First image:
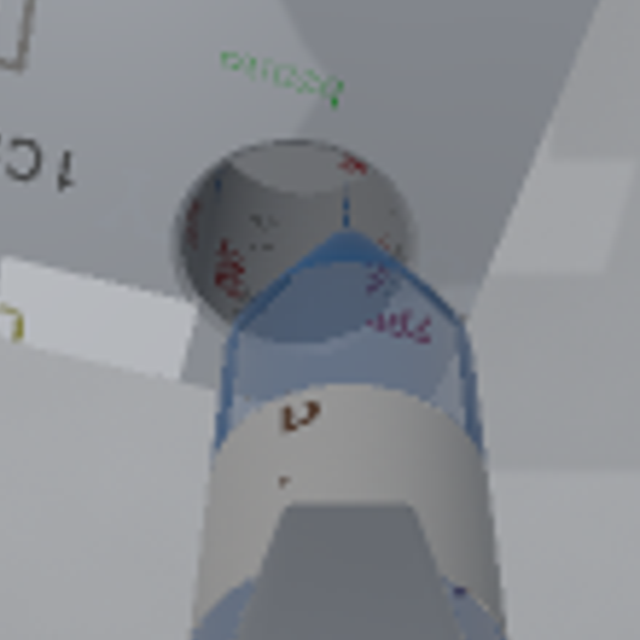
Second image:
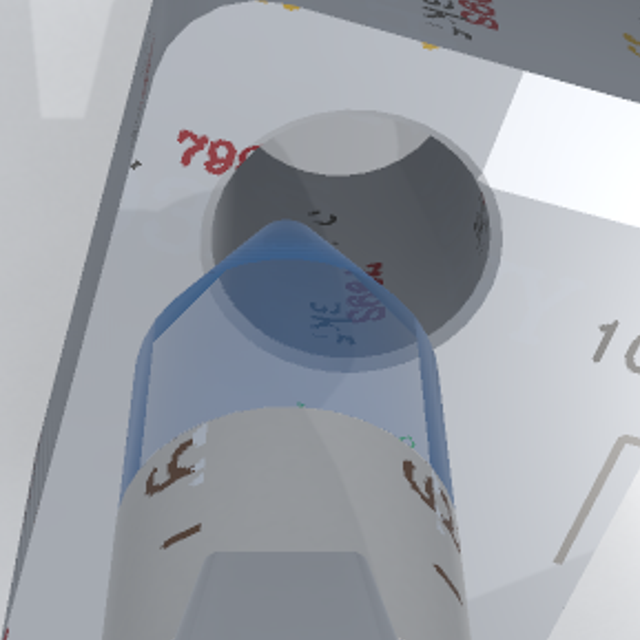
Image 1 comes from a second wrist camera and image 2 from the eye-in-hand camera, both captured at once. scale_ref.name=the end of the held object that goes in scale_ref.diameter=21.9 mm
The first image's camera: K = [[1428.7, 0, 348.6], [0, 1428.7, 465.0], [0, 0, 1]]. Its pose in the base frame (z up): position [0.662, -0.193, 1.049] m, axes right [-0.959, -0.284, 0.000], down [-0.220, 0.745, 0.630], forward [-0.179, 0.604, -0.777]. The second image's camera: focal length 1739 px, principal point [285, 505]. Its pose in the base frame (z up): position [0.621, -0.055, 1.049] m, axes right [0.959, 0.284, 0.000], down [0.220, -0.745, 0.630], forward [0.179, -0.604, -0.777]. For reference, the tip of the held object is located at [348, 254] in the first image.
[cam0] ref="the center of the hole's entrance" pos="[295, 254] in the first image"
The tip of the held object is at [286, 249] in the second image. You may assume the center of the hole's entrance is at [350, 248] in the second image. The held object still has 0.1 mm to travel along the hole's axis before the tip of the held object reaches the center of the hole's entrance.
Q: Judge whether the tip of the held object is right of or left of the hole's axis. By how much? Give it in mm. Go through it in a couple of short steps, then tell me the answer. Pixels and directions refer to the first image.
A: Leading end at [348, 254], hole at [295, 254]
Gap along the axis ≈ 0.1 mm
Pushed straight in, it lands at [348, 253]
Its miss has a component of 53.1 px right
Scale that way ≈ 10.22 px/mm
Offset = 53.1 / 10.22 = 5.2 mm
Final answer: Right, 5.2 mm
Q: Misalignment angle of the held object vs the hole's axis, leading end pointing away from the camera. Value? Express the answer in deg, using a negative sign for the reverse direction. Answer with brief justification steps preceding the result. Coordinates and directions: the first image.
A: Leading end at [348, 254]
30 mm back along its center line: [348, 444]
If it were straight, that would be at [348, 444]
The difference has a component of 0.0 px towards the camera
At about 9.65 px/mm, that's 0.0 / 9.65 = 0.0 mm
Its rear end leans asin(0.0 / 30) = 0° that way
Final answer: 0
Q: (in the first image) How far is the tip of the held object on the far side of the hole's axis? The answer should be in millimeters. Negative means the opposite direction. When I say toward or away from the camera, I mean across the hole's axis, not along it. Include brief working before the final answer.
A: The first image: leading end at [348, 254], hole at [295, 254]
The second image: leading end at [286, 249], hole at [350, 248]
Let g be the gap along the axis, d the offset away from the first image's camera, and s the offset to the right in the first image
s ≈ 5.2 mm
In the first image it looks -0.3 mm out along the axis: 0.51 g + 0.86 d - 0.03 s = -0.3
In the second image it looks -0.2 mm out along the axis: 0.51 g - 0.85 d - 0.09 s = -0.2
Solving: g = 0.1 mm, d = -0.2 mm
Final answer: -0.2
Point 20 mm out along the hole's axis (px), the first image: [288, 372]
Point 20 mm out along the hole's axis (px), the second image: [359, 392]
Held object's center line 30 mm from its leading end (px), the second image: [286, 479]
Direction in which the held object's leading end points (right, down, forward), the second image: [0.00, -0.63, 0.78]
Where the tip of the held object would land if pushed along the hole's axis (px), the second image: [286, 248]
